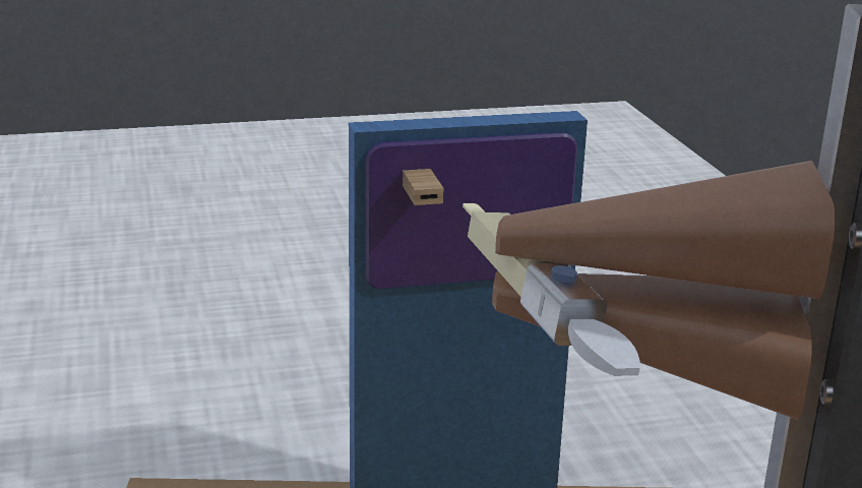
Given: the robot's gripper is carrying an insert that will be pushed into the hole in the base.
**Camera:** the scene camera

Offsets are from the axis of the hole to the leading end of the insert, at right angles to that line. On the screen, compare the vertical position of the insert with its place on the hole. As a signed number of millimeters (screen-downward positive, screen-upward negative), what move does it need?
+1.8 mm

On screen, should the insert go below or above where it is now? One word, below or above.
below

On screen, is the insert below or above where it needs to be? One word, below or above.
above

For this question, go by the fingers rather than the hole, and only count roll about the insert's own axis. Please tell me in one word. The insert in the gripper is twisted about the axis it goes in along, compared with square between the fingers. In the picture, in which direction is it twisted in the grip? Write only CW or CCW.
CW

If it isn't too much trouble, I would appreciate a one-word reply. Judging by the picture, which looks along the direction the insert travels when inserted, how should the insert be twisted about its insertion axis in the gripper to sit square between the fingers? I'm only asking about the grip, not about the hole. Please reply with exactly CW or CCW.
CCW

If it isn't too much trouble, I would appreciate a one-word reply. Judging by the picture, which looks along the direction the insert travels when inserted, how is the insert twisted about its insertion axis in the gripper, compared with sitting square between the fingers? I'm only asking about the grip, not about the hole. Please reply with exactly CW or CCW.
CW

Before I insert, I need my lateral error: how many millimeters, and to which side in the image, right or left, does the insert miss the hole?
7.0 mm, right

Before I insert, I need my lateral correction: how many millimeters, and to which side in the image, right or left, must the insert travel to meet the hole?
7.0 mm, left

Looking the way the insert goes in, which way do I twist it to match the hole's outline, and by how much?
Counterclockwise, 8°

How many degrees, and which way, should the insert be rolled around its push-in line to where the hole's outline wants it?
8° counterclockwise.

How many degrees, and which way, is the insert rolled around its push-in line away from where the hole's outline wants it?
8° clockwise.

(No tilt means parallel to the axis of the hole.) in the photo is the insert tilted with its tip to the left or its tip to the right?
left

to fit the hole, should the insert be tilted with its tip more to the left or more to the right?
right
